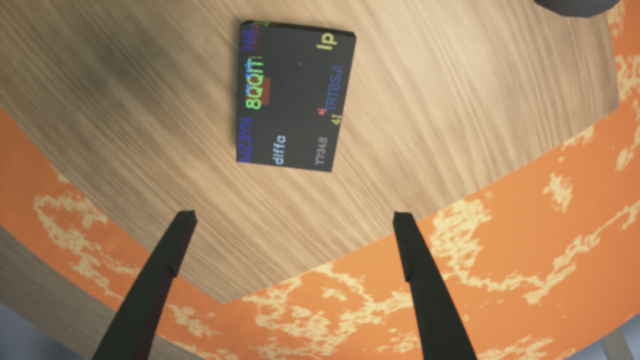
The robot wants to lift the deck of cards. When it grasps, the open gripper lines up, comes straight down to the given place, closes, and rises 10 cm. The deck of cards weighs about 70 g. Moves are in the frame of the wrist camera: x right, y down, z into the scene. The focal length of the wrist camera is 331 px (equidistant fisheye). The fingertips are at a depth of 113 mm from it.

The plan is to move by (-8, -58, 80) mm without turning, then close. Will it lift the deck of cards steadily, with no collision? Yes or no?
Yes
